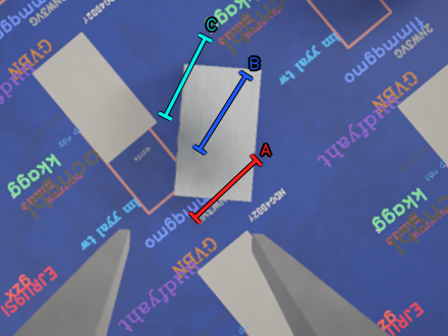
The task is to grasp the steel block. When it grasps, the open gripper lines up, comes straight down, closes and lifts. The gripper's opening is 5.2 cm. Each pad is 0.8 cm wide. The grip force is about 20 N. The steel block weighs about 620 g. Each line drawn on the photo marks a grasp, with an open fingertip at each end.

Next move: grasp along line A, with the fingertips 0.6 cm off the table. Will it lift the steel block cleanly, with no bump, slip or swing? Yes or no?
No
